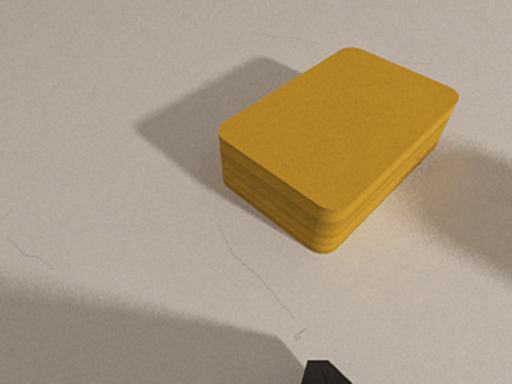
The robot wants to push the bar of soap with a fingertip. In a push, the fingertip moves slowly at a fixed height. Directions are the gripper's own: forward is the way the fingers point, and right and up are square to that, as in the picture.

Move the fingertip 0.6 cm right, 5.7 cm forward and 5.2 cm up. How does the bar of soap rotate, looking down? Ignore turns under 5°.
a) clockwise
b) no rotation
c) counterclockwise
a

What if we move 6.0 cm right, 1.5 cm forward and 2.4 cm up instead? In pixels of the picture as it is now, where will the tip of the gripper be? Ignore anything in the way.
(500, 273)

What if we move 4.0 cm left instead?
(176, 369)

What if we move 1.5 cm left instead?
(263, 370)
